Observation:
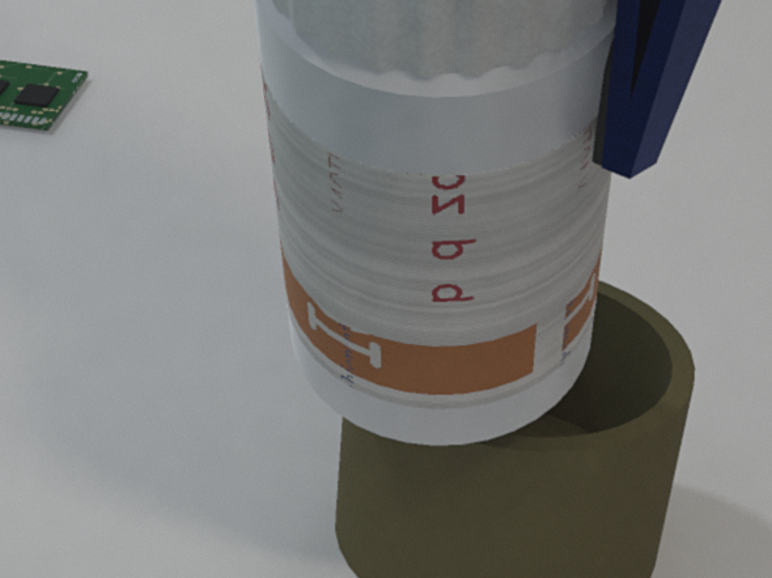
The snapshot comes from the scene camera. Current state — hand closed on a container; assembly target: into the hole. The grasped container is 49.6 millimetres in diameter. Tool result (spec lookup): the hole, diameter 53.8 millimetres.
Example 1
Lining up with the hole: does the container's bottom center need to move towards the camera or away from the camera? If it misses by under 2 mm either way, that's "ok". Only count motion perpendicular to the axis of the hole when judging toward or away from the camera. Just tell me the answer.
Away
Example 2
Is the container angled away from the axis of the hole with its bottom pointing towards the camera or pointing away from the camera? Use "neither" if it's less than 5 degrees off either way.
Away
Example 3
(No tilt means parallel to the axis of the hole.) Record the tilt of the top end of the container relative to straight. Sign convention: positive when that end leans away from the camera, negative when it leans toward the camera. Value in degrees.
-20°
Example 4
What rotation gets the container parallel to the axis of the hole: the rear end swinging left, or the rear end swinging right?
Right
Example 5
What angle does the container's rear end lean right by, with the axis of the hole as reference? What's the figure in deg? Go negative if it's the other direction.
-3
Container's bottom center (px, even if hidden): (440, 329)
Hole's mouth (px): (521, 349)
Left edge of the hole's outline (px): (371, 331)
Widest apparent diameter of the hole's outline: 303 px
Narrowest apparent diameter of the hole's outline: 161 px
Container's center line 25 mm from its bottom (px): (441, 227)
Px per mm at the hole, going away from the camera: 3.0
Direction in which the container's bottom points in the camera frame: [0.03, 0.56, 0.83]
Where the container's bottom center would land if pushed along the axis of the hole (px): (434, 390)
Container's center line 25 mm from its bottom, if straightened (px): (455, 194)
